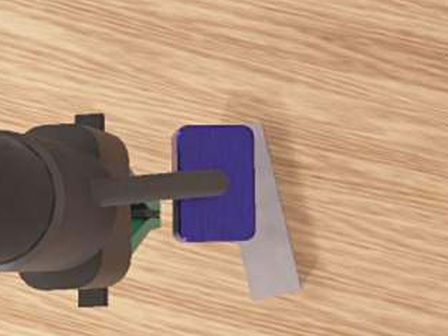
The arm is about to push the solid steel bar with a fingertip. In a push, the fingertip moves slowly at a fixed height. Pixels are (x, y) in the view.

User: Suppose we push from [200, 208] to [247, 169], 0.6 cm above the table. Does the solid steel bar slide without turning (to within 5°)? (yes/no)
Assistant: no
